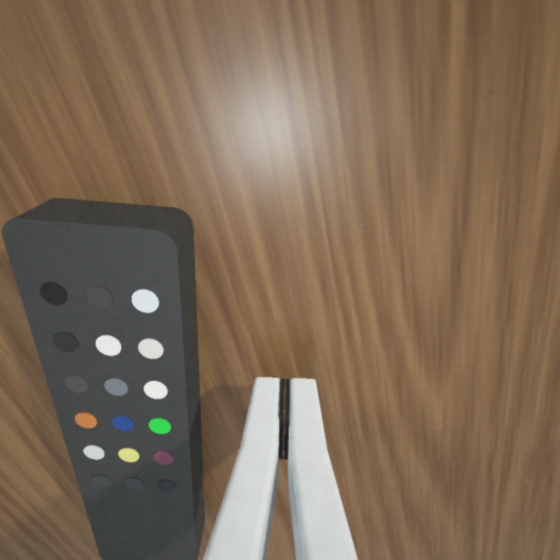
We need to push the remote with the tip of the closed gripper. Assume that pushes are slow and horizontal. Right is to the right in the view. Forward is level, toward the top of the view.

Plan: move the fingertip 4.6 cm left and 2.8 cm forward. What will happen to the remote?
It slides, and turns counterclockwise by about 20° (seen from above).
